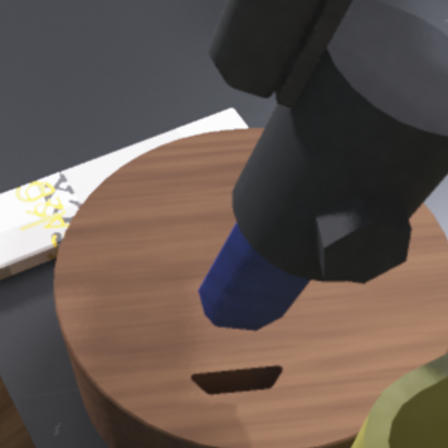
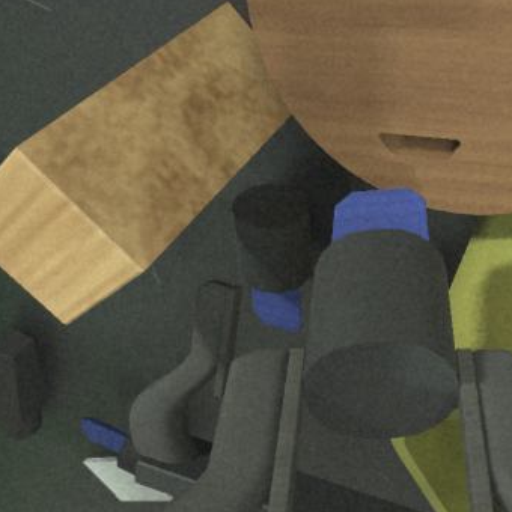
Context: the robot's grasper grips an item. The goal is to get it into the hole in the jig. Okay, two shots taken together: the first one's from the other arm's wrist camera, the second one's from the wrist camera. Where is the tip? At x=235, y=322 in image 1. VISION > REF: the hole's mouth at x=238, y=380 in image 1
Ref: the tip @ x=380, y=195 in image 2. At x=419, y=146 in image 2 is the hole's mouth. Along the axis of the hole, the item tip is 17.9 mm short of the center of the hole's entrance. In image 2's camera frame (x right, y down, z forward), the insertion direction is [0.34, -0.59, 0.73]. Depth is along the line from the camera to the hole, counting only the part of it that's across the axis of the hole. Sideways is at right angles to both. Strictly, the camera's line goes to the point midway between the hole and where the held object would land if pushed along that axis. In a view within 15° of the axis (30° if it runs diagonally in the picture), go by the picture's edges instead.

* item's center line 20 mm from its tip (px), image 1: x=295, y=235
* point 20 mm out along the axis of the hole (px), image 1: x=245, y=314
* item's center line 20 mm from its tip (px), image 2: x=380, y=267
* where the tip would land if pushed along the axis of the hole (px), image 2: x=411, y=145
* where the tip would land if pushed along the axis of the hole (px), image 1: x=229, y=381

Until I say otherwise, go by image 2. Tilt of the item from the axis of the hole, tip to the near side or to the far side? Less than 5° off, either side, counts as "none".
far side

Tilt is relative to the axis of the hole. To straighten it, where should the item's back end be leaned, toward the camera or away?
It should be leaned away from the camera.

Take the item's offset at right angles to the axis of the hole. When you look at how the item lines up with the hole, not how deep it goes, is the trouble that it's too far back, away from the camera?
Yes

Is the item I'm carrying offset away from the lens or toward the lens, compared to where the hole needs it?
It's offset away from the lens.
